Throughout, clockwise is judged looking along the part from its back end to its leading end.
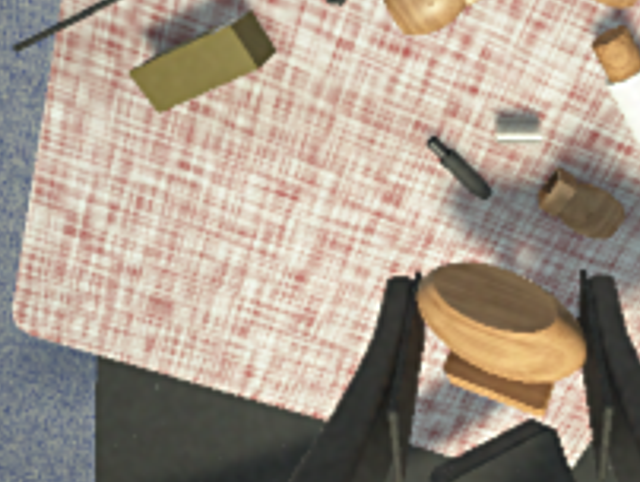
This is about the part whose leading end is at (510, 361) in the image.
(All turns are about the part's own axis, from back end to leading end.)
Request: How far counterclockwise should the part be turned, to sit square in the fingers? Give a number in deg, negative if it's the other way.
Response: 22
